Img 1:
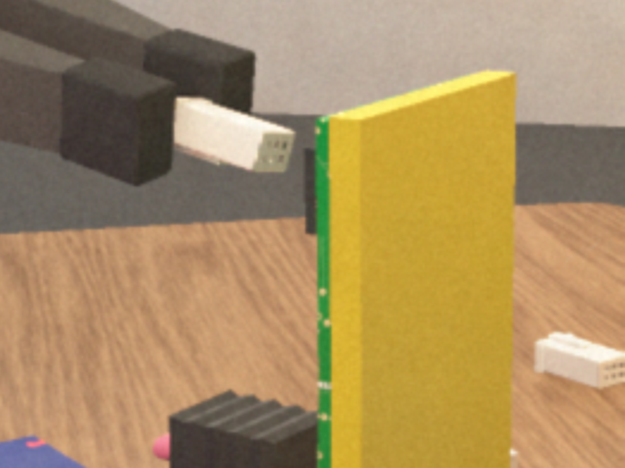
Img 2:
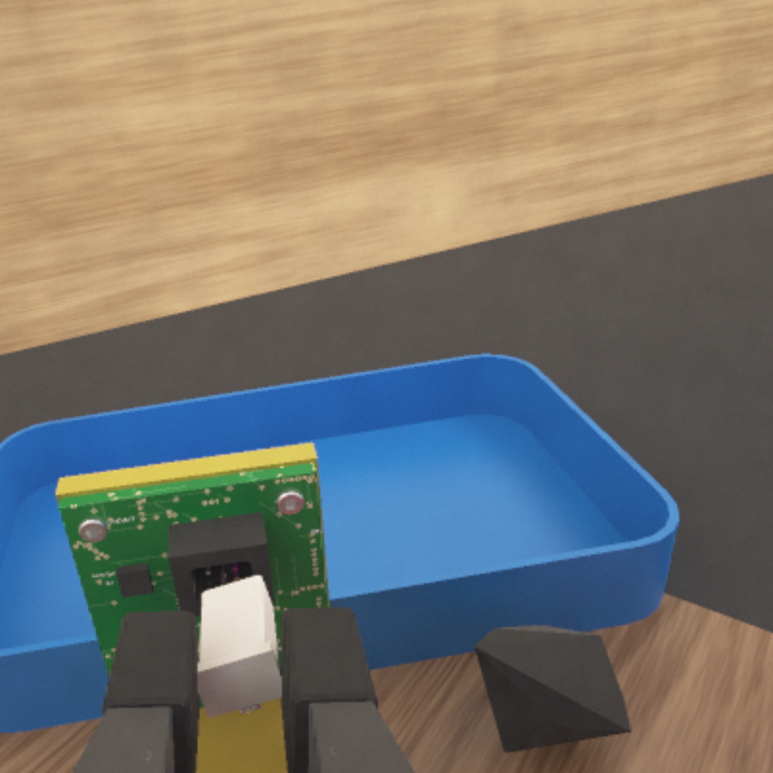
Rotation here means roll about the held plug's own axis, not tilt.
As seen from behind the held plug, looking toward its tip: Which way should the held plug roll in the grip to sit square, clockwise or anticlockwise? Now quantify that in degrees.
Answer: clockwise, 18°
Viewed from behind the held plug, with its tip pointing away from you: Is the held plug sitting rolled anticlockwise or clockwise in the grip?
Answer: anticlockwise
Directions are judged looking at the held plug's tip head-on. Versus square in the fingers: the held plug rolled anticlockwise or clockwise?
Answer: clockwise
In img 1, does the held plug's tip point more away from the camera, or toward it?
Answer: toward
